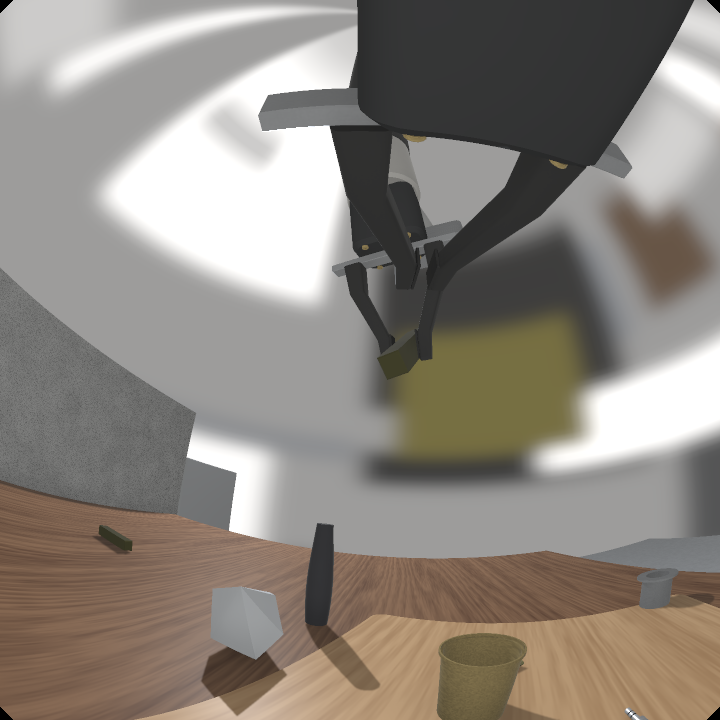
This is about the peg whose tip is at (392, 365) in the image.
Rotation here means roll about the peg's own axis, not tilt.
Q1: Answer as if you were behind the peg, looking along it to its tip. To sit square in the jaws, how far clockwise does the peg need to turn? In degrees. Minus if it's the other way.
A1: -11
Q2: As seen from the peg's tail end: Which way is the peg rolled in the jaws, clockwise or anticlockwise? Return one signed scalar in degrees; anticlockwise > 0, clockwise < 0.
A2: -11
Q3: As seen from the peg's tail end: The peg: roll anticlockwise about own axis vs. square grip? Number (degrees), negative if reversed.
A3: -11
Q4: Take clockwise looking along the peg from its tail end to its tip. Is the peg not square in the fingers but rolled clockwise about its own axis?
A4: yes
